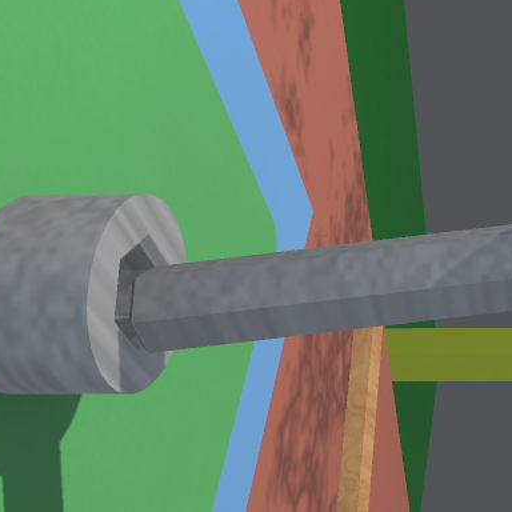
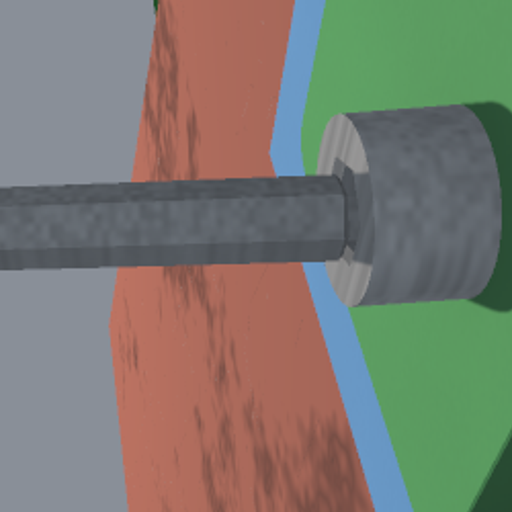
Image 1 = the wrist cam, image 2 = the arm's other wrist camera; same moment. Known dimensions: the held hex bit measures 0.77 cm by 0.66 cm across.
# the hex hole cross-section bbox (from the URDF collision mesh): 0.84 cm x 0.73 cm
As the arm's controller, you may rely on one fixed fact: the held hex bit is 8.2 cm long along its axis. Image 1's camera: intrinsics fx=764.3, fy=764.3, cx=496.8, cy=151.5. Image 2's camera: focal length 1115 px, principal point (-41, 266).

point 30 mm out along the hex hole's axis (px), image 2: (7, 235)
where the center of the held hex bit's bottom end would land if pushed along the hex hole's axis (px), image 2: (348, 217)
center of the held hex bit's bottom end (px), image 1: (146, 309)

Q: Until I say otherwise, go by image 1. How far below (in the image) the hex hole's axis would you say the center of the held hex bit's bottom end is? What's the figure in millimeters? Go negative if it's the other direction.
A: 2

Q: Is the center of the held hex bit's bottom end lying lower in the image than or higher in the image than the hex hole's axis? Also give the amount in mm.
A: lower, 2 mm
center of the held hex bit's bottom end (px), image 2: (342, 217)

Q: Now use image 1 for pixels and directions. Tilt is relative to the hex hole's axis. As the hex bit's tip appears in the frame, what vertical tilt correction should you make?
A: Tip tilted up

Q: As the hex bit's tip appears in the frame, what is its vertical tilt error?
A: Tip tilted down
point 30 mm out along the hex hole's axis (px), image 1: (483, 289)
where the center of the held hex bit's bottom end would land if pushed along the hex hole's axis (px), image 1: (141, 309)
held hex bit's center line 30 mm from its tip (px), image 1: (486, 269)

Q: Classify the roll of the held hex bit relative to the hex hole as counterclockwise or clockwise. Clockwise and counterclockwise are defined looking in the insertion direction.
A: clockwise

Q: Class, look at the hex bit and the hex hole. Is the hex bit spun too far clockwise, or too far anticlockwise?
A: clockwise
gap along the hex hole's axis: 1 mm
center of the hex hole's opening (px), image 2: (342, 210)
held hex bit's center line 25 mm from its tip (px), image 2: (58, 227)
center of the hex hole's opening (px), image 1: (143, 291)
